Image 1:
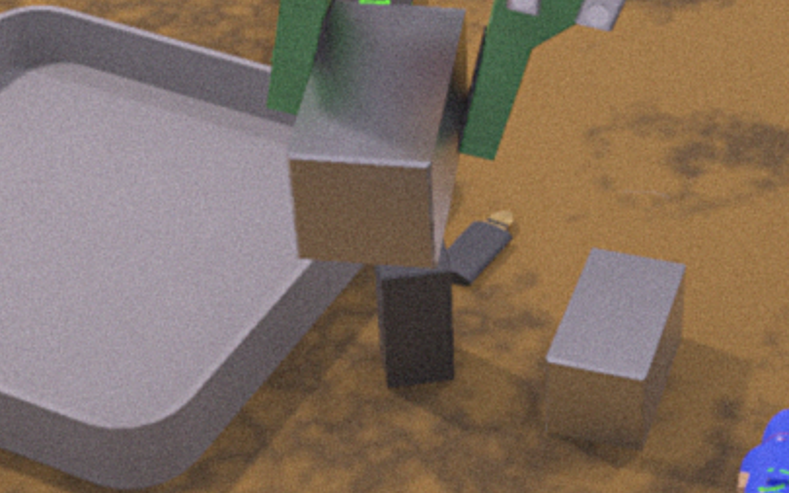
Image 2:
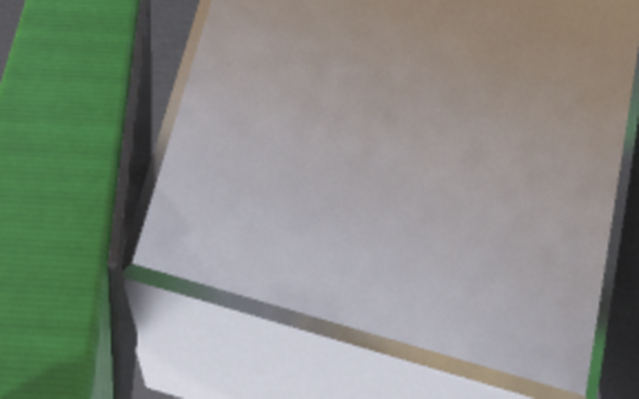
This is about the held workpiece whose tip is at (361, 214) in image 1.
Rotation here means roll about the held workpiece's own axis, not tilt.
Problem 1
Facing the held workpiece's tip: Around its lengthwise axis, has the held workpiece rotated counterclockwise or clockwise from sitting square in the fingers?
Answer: Counterclockwise
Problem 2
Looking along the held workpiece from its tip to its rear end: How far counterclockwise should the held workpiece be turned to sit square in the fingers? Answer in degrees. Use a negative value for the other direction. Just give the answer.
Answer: -13
